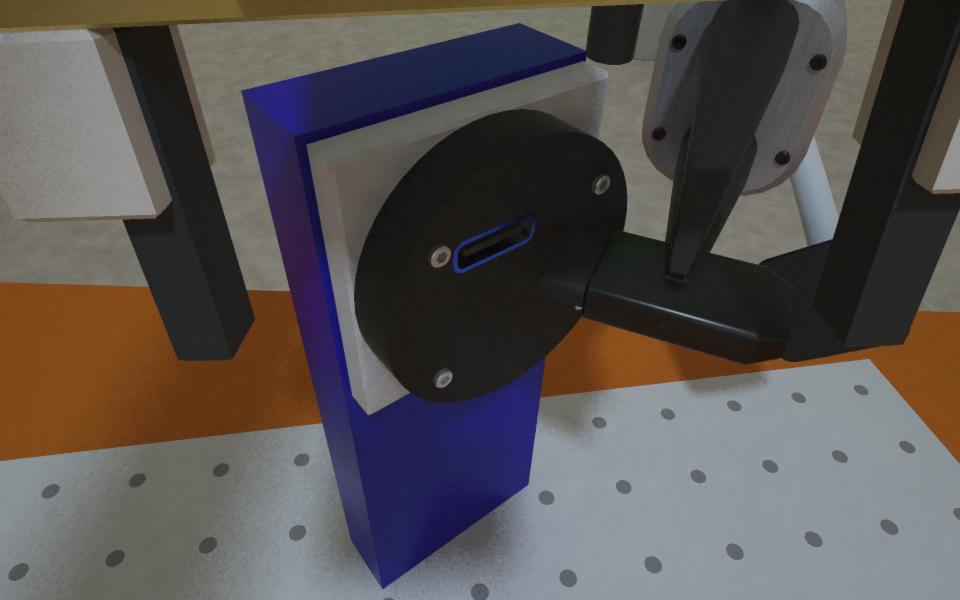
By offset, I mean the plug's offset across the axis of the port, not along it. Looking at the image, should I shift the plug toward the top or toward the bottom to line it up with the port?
Shift it toward the bottom of the image.

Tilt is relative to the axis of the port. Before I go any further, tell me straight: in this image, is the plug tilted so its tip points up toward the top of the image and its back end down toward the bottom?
No

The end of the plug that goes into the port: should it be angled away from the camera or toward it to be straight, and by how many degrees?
Away from the camera, 20°

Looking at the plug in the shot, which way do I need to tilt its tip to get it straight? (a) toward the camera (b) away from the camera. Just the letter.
b

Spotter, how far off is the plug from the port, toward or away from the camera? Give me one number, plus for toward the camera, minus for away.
-7.9 mm
